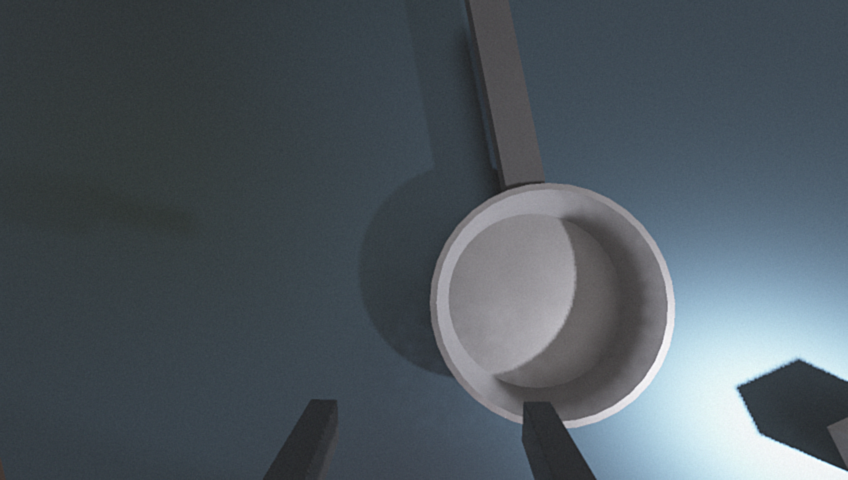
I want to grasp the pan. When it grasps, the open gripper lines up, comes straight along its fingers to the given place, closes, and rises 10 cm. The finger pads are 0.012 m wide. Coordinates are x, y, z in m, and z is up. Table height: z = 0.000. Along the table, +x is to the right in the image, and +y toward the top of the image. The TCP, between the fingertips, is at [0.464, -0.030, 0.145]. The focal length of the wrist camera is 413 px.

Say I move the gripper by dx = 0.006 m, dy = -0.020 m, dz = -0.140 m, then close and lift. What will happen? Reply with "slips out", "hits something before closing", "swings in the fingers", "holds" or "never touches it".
hits something before closing

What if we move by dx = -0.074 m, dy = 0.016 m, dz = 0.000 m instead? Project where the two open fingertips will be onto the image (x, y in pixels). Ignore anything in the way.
[75, 358] and [253, 360]

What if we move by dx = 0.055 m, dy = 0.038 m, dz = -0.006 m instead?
[533, 279] and [706, 279]

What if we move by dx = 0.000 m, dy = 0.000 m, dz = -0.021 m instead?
[352, 397] and [507, 398]

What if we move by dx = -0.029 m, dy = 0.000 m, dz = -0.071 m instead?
[308, 364] and [420, 365]
